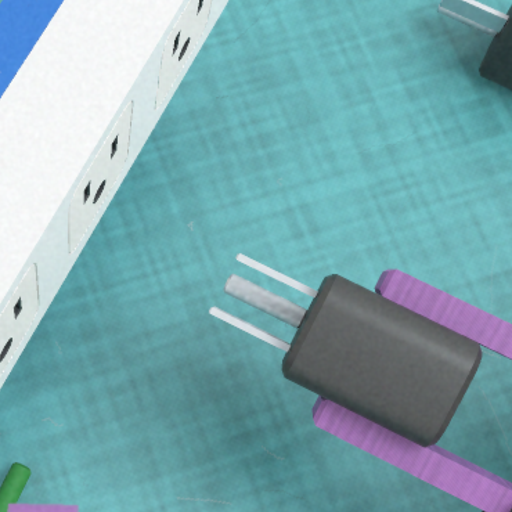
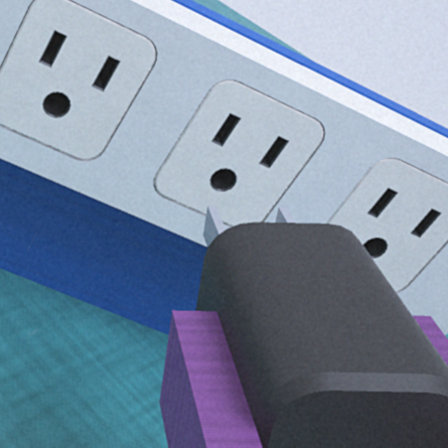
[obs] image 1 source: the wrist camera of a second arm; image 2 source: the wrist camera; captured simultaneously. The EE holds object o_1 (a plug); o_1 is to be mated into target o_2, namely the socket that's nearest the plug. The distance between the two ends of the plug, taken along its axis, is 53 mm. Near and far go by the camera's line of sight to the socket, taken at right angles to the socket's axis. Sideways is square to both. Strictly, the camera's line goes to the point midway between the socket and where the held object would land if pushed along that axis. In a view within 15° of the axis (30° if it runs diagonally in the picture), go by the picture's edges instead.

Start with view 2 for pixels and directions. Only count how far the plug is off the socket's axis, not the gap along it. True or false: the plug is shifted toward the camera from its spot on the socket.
True
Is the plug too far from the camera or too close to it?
Too close to the camera, by 3.9 mm.
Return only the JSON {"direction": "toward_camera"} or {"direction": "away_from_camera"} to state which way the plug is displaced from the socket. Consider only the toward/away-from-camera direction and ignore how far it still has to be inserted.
{"direction": "toward_camera"}
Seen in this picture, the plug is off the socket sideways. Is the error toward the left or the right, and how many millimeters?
Toward the left, 6.8 mm
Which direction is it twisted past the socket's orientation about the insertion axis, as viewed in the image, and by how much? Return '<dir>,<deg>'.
counterclockwise,24
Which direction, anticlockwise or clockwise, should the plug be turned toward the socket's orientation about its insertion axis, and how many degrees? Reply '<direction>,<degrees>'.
clockwise,24
